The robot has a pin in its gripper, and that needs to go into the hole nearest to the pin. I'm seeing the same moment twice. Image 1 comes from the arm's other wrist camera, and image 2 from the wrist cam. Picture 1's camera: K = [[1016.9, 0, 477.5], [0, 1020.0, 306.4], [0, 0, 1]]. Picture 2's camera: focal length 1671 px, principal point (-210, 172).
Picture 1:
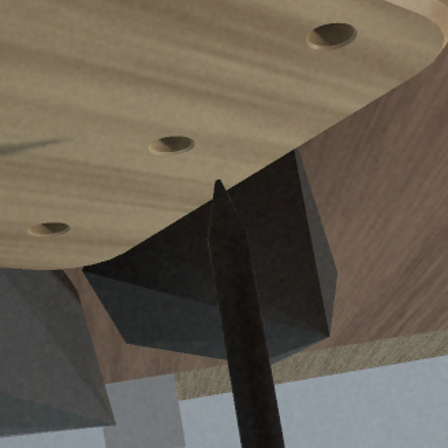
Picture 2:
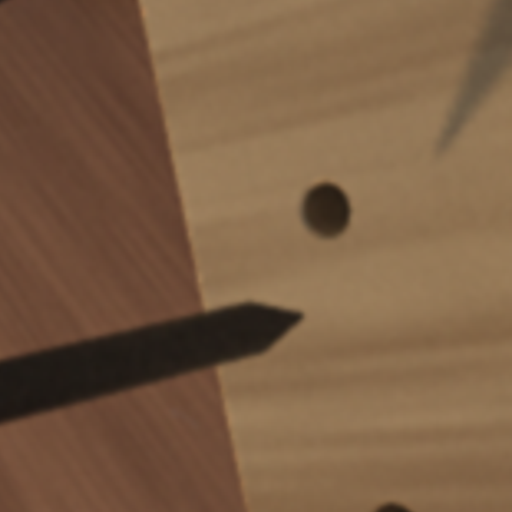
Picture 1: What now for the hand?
Shift the pin 4 mm left and 7 mm to the far side. Then guide it straight in.
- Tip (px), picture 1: (218, 180)
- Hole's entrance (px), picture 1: (171, 146)
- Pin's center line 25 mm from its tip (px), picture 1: (255, 400)
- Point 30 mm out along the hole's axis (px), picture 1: (215, 392)
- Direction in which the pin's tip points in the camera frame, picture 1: [-0.21, -0.95, 0.22]
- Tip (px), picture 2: (300, 315)
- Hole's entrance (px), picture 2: (324, 209)
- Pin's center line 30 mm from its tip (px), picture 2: (53, 378)
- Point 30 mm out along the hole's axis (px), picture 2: (90, 256)
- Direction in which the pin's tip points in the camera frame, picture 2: [0.78, -0.10, 0.62]
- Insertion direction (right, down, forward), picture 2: [0.79, -0.11, 0.61]
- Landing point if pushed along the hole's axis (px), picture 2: (356, 301)
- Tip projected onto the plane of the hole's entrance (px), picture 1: (205, 115)
